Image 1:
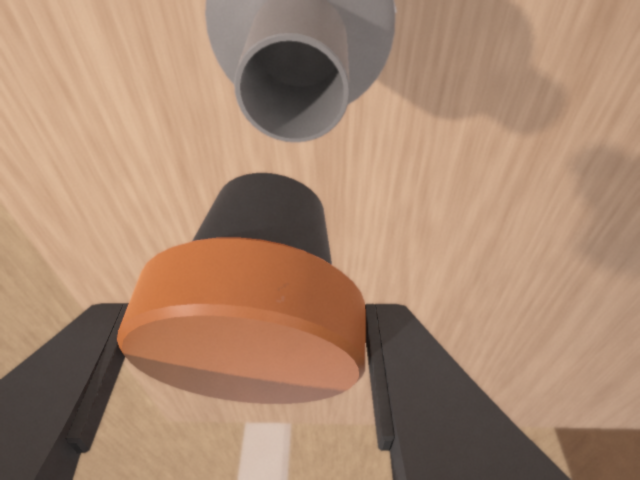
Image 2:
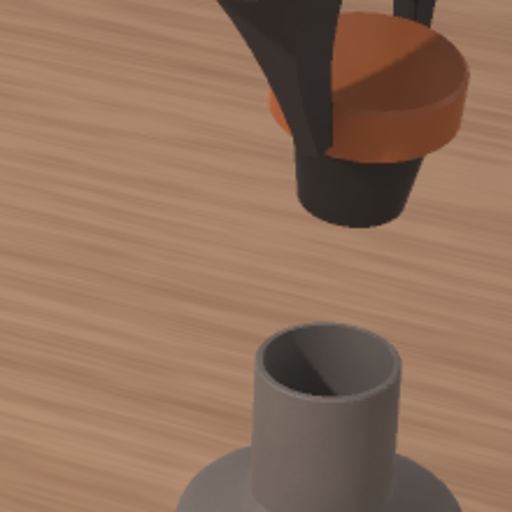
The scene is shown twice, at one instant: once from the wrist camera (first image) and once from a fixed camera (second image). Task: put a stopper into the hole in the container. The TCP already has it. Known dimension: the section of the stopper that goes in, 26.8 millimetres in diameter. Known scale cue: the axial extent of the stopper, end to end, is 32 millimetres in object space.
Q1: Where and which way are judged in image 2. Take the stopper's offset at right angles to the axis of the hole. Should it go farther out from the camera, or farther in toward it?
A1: Farther out from the camera, 2.9 mm.
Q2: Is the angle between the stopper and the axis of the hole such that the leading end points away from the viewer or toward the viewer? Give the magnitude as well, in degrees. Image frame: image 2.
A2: Away, 4°
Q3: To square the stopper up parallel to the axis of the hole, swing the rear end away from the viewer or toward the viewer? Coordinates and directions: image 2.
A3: Away
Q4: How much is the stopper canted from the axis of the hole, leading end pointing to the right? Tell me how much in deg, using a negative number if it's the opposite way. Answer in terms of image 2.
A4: -5
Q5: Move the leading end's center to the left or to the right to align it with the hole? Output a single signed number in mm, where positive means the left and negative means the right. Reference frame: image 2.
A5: 2.8
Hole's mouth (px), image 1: (292, 94)
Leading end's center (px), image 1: (270, 212)
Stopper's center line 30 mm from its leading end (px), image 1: (245, 356)
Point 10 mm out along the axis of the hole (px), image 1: (289, 113)
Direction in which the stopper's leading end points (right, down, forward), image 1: [0.06, -0.79, 0.61]
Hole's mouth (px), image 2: (328, 360)
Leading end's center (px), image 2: (351, 196)
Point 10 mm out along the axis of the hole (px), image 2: (330, 320)
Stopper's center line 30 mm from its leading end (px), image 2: (370, 69)
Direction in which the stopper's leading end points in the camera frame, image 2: [0.00, 0.78, 0.63]
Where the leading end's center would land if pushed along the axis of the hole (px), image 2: (341, 368)
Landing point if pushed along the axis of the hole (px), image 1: (286, 106)
